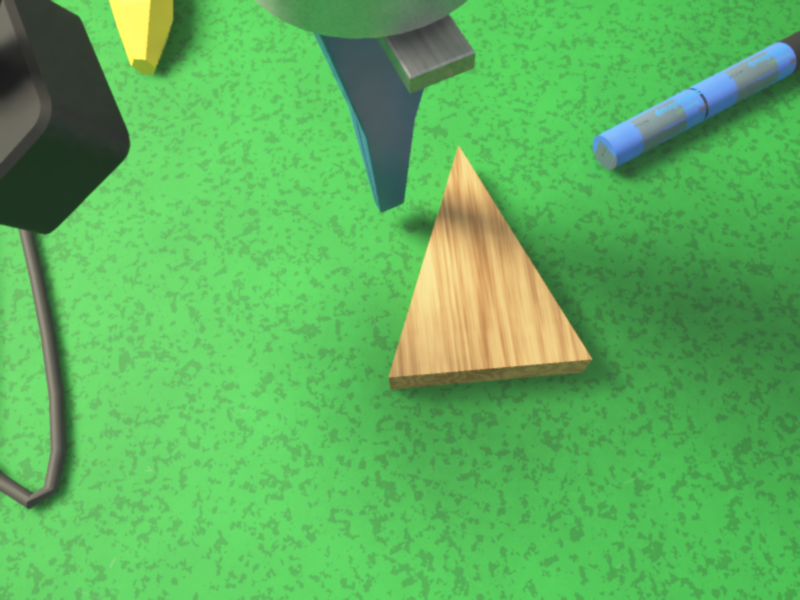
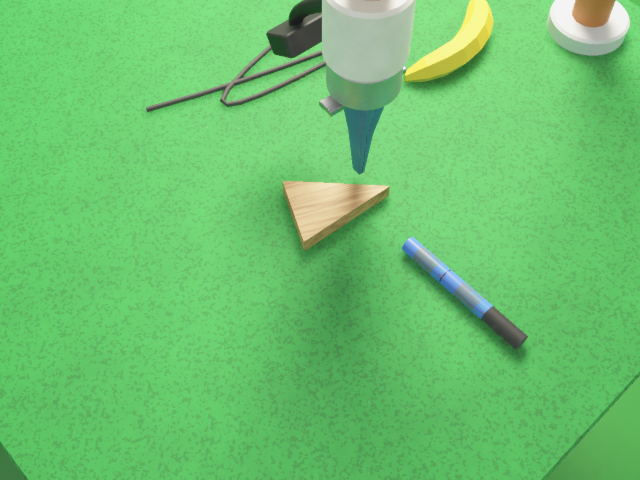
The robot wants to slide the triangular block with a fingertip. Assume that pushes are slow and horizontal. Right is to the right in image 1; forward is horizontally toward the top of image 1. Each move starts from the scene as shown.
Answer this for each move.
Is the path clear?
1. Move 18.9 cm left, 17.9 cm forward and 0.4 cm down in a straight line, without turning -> No.
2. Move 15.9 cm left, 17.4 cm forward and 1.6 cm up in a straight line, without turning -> No.
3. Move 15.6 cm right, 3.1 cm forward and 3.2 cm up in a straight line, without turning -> No.
